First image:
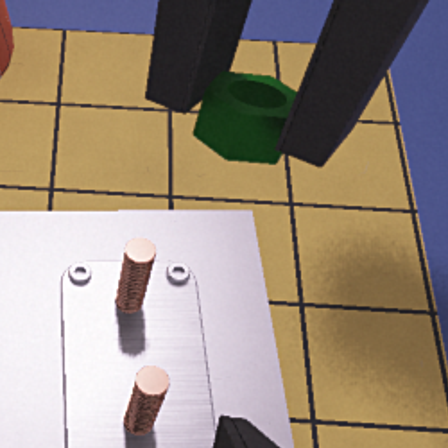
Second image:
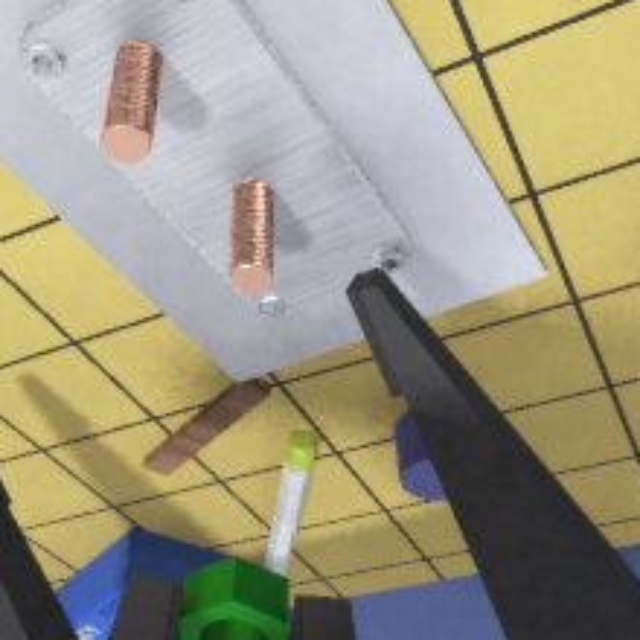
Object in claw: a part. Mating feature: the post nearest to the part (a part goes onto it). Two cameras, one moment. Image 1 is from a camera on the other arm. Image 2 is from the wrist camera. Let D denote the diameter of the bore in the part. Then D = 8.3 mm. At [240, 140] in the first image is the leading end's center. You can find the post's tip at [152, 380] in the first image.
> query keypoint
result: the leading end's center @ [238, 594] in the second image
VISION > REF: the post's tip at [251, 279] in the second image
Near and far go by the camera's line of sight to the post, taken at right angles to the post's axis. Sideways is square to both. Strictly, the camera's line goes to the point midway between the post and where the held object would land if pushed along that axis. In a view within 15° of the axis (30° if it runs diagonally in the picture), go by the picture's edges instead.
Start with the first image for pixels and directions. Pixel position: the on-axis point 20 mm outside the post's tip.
[169, 331]
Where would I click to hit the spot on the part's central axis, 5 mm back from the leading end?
[252, 106]
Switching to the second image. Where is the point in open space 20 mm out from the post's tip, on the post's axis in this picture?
[249, 374]
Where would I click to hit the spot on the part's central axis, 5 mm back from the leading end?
[235, 628]
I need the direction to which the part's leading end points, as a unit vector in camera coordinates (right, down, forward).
[0.08, -0.52, 0.85]
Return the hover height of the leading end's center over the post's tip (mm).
59 mm
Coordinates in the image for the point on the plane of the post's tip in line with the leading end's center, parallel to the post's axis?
[245, 246]
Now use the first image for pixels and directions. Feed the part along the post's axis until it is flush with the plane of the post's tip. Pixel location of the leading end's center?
[166, 349]
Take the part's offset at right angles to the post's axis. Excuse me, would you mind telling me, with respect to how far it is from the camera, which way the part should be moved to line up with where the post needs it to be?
Nearer the camera
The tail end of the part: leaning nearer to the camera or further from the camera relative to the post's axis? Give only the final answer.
Further
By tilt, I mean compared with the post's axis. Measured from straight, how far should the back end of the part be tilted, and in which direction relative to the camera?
16.5°, toward the camera
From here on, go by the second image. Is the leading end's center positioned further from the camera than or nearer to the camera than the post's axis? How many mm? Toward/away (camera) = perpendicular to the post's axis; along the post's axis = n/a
Nearer, 8 mm
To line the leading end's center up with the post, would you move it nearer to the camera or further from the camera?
Further
